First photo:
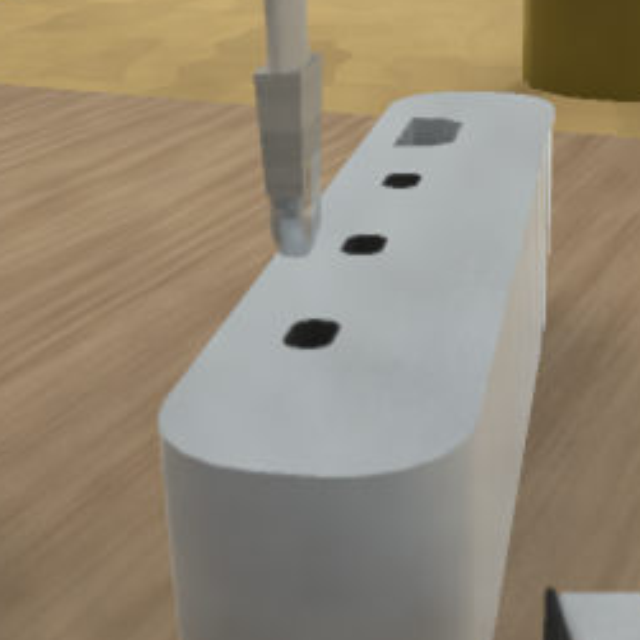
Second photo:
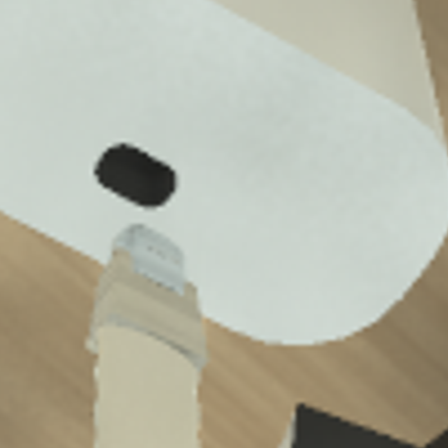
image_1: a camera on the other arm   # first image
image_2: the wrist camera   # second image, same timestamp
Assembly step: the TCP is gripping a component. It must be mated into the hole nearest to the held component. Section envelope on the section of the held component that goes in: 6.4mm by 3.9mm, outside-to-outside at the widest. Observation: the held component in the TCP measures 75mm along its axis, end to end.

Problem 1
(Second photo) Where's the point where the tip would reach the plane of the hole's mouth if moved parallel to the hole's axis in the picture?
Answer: (147, 190)
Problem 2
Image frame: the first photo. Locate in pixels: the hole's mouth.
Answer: (312, 333)
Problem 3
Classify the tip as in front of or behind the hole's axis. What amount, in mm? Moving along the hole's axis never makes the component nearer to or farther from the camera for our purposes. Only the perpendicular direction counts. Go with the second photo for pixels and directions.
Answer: 1.3 mm behind
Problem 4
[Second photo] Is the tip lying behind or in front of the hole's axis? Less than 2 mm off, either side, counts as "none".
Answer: none
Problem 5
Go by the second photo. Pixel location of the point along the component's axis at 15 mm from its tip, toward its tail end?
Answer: (147, 342)
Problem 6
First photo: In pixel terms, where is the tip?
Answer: (297, 249)
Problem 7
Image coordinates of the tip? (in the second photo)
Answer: (147, 242)
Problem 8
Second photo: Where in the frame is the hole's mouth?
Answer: (136, 176)
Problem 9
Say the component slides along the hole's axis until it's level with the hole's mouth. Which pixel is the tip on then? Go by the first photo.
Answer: (301, 339)
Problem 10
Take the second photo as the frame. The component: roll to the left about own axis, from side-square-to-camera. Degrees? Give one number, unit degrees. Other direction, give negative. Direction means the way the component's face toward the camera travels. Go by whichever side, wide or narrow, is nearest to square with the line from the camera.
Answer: -31
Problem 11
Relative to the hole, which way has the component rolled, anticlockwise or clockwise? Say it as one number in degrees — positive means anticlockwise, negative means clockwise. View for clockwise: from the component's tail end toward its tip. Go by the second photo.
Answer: 1
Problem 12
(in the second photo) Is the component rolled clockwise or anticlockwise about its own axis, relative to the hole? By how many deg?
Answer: 1 degree anticlockwise
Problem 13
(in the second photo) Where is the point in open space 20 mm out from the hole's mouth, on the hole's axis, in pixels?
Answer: (135, 301)
